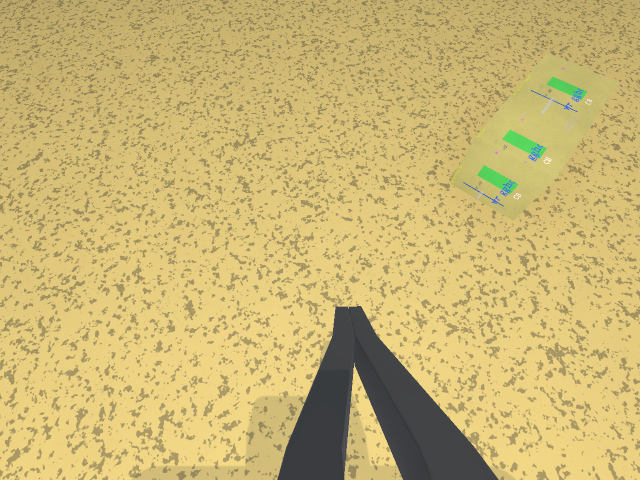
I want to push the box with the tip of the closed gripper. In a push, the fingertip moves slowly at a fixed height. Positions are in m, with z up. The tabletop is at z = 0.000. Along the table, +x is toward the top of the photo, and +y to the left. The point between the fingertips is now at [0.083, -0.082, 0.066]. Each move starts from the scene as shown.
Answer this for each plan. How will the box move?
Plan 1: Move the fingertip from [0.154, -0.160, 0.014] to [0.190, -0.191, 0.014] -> It slides along with almost no turn.
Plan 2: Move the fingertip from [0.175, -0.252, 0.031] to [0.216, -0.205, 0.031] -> It slides, and turns clockwise by about 25° (seen from above).
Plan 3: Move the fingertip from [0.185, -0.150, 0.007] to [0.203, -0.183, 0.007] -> It slides along with almost no turn.
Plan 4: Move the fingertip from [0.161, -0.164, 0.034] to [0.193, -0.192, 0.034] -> It slides along with almost no turn.
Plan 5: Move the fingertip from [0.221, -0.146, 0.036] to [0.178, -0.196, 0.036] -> It slides, and turns counterclockwise by about 35° (seen from above).
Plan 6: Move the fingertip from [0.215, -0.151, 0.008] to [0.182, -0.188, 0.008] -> It slides, and turns counterclockwise by about 30° (seen from above).
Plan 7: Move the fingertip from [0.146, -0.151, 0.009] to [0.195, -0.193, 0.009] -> It slides along with almost no turn.
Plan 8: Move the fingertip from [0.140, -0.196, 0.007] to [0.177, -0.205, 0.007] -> It slides along with almost no turn.
